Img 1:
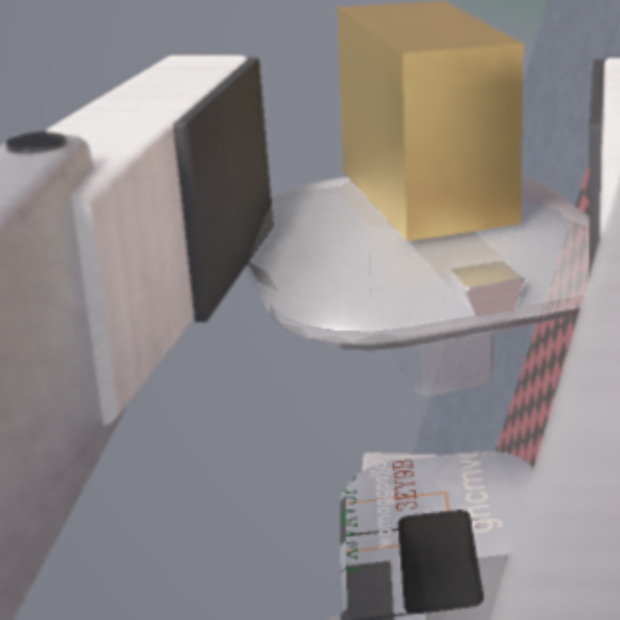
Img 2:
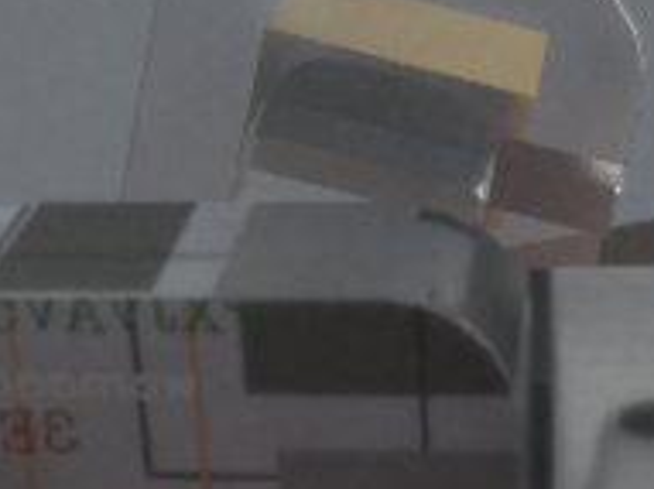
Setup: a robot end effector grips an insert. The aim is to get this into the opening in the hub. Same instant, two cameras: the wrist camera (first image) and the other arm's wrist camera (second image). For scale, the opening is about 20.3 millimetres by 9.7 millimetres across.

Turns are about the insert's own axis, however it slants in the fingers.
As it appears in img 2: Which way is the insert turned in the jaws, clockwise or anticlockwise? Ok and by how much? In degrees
clockwise, 27 degrees

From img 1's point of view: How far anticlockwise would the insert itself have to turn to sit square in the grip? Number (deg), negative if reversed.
-27

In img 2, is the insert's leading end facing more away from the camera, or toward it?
toward
